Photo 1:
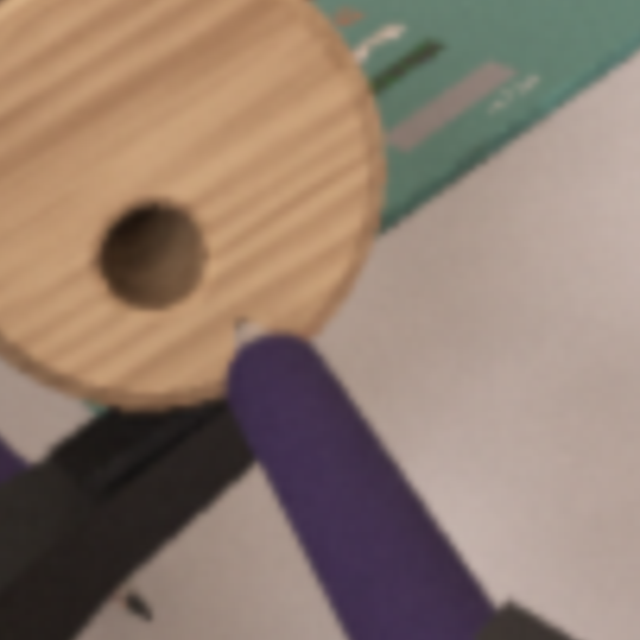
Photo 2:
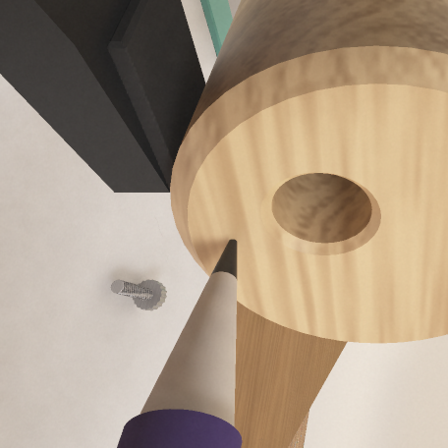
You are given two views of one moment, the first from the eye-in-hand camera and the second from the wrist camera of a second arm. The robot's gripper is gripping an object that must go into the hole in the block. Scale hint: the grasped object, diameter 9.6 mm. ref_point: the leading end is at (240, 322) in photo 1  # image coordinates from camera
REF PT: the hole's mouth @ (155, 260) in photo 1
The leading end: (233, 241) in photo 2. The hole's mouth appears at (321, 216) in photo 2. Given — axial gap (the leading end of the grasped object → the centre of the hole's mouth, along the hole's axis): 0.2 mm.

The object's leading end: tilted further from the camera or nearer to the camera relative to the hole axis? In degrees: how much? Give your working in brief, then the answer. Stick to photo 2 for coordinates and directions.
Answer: If it were straight, the object would be seen about 50° from end-on
It's seen about 48° from end-on
Its rear end leans 50 - 48 = 2° nearer to the camera, so its leading end points further from the camera
=> 2 deg further

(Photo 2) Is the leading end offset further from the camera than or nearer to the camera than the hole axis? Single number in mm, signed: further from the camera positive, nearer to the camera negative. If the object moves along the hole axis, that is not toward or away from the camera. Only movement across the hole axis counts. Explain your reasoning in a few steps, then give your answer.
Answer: Photo 2: leading end at (233, 241), hole at (321, 216)
Photo 1: leading end at (240, 322), hole at (155, 260)
Let g be the gap along the axis, d the offset away from photo 2's camera, and s the offset to the right in photo 2
s ≈ -9.0 mm
In photo 2 it looks 3.8 mm out along the axis: 0.73 g + 0.68 d + 0.07 s = 3.8
In photo 1 it looks 3.7 mm across the axis (right is positive): 0.97 d + 0.26 s = 3.7
Solving: g = 0.3 mm, d = 6.2 mm
=> 6.2

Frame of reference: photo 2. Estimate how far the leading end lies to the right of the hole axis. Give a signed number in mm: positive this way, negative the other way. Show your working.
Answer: Leading end at (233, 241), hole at (321, 216)
Gap along the axis ≈ 0.2 mm
Pushed straight in, it lands at (233, 240)
Its miss has a component of 82.1 px to the left
Scale that way ≈ 9.16 px/mm
Offset = 82.1 / 9.16 = 9.0 mm
=> -9.0

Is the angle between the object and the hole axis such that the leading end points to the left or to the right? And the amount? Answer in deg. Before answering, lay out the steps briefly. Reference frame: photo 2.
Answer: Leading end at (233, 241)
10 mm back along its center line: (214, 316)
If it were straight, that would be at (213, 318)
The difference has a component of 0.6 px to the right
At about 10.36 px/mm, that's 0.6 / 10.36 = 0.1 mm
Its rear end leans asin(0.1 / 10) = 1° that way, so its leading end points to the left
=> 1 deg left
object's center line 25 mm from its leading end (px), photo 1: (282, 392)
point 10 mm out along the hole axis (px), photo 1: (170, 283)
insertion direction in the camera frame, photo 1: [-0.04, -0.21, 0.98]
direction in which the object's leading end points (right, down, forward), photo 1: [0.00, -0.21, 0.98]
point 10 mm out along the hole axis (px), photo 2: (312, 292)
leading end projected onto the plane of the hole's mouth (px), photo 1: (240, 321)
